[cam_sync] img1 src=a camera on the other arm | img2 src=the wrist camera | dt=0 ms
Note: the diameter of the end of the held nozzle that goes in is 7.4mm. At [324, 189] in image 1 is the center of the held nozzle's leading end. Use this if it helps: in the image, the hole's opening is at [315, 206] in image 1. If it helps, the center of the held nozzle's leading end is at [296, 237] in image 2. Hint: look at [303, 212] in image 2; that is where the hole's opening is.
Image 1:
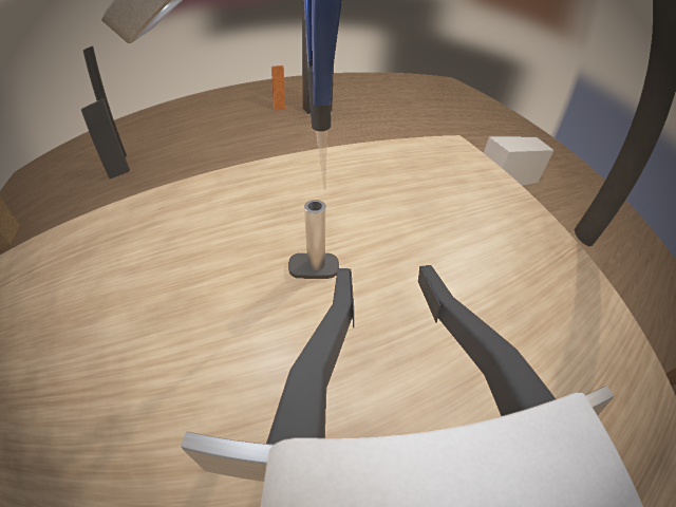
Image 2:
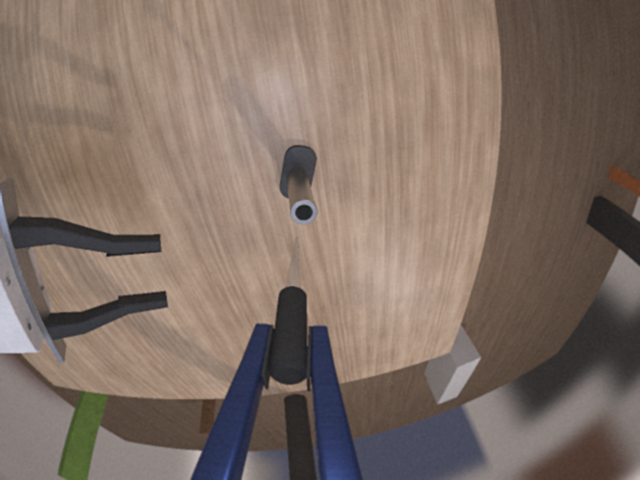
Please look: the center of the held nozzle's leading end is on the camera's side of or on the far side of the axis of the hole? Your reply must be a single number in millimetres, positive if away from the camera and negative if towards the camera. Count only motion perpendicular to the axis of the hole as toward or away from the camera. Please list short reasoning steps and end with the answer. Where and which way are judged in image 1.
Image 1: tip at [324, 189], hole at [315, 206]
Image 2: tip at [296, 237], hole at [303, 212]
Let g be the gap along the axis, d the offset away from image 1's camera, and s the offset to the right in image 1
s ≈ 7.5 mm
In image 1 it looks 12.2 mm out along the axis: 0.77 g + 0.64 d - 0.01 s = 12.2
In image 2 it looks -7.0 mm across the axis (right is positive): 0.95 d - 0.33 s = -7.0
Solving: g = 19.9 mm, d = -4.8 mm
So: -4.8

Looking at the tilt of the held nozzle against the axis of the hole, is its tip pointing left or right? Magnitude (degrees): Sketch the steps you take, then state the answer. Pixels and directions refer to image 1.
Tip at [324, 189]
50 mm back along its center line: [321, 132]
If it were straight, that would be at [326, 128]
The difference has a component of 4.4 px left
At about 1.59 px/mm, that's 4.4 / 1.59 = 2.8 mm
Its back end leans asin(2.8 / 50) = 3° that way, so its tip points right
So: 3 degrees right

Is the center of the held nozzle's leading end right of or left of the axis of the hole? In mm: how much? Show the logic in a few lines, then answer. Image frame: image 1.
Tip at [324, 189], hole at [315, 206]
Gap along the axis ≈ 20.0 mm
Pushed straight in, it lands at [324, 209]
Its miss has a component of 9.3 px right
Scale that way ≈ 1.25 px/mm
Offset = 9.3 / 1.25 = 7.4 mm
So: 7.4 mm right

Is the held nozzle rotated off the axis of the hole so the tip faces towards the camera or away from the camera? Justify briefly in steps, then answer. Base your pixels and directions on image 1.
If it were straight, the held nozzle would be seen about 53° from end-on
It's seen about 47° from end-on
Its back end leans 53 - 47 = 6° towards the camera, so its tip points away from the camera
So: away

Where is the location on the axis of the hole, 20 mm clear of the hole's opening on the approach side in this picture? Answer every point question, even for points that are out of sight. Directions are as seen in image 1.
[314, 186]

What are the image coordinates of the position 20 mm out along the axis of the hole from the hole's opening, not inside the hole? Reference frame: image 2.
[306, 227]

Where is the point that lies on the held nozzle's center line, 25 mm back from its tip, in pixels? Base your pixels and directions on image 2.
[295, 260]

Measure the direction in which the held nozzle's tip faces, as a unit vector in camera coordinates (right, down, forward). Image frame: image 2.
[-0.04, -0.46, 0.89]

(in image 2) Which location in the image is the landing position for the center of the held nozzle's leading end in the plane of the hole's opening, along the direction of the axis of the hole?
[294, 222]
